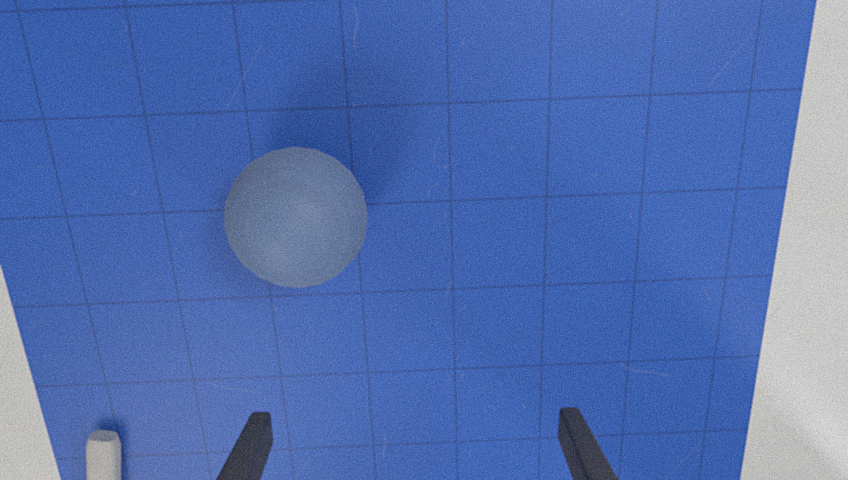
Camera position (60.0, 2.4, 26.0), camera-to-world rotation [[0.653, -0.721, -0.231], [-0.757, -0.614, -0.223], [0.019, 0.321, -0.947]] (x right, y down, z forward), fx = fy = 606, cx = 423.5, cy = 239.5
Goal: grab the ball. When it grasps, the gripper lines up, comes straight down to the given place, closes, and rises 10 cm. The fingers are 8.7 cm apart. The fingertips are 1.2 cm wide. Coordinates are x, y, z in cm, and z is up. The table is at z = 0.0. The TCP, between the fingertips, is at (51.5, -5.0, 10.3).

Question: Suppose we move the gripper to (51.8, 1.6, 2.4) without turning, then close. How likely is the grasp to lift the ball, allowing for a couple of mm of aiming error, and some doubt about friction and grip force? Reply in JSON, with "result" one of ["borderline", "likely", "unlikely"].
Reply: {"result": "likely"}

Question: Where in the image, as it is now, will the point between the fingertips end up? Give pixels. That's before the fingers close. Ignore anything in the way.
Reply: (294, 212)
